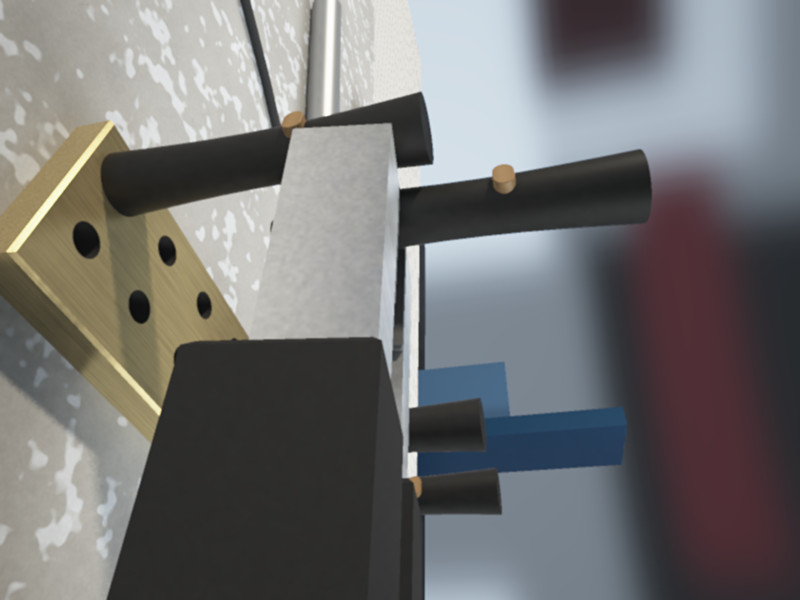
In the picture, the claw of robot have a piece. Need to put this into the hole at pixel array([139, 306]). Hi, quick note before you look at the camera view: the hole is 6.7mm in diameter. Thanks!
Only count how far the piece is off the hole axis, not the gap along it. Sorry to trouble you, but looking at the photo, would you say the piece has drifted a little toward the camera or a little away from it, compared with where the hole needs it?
away

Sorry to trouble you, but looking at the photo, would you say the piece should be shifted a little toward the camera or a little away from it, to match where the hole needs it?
toward

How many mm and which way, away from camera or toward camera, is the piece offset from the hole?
2.2 mm away from the camera.

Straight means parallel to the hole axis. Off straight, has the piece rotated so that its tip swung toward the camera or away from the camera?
Toward the camera

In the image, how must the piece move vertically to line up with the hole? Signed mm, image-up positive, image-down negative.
-9.7 mm

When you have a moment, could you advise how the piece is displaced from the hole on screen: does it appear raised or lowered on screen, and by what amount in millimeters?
Raised, 9.7 mm
